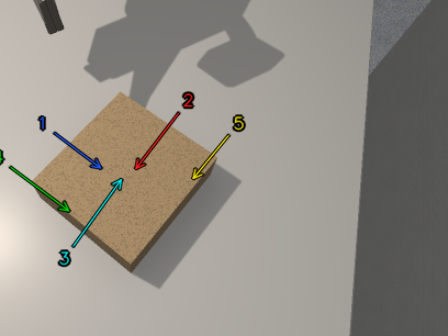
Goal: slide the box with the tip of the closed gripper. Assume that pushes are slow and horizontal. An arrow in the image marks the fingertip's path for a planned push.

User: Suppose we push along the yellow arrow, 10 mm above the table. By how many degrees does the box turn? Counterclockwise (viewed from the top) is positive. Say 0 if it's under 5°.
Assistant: -10
